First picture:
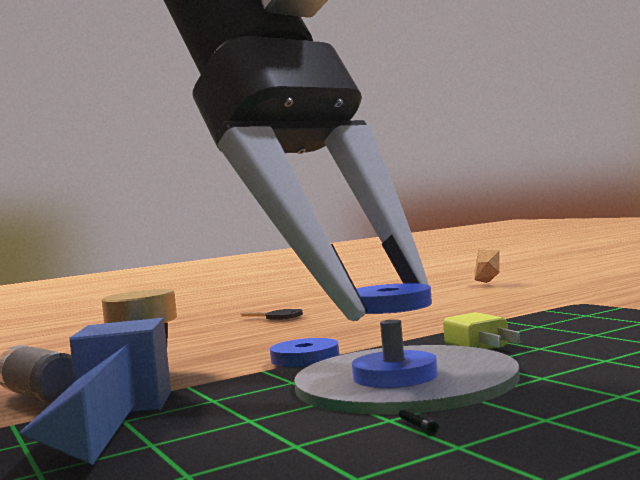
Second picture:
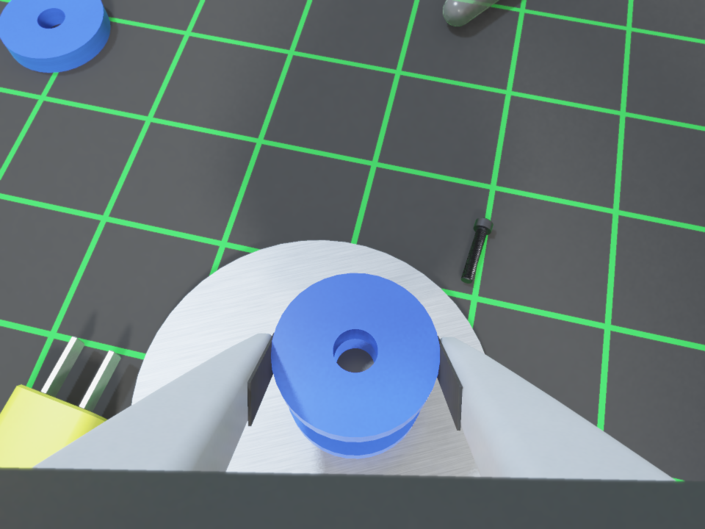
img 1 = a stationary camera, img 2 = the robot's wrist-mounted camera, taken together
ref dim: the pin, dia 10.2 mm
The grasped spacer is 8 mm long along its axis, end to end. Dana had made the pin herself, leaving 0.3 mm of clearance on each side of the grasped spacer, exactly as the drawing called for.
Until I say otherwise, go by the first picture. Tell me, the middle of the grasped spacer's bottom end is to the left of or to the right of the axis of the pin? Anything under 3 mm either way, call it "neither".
neither
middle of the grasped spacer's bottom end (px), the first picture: (389, 306)
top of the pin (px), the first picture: (390, 321)
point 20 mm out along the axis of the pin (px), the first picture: (387, 279)
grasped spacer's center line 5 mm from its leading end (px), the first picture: (388, 296)
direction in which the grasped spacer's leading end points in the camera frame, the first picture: [0.09, 0.99, 0.06]
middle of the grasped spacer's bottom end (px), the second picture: (355, 359)
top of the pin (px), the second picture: (355, 366)
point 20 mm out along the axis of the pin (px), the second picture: (355, 345)
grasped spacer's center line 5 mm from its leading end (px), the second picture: (355, 354)
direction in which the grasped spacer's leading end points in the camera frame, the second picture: [0.00, 0.40, 0.91]
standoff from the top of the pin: 7.3 mm
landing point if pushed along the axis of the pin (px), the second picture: (355, 366)
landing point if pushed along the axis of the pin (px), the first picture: (390, 321)
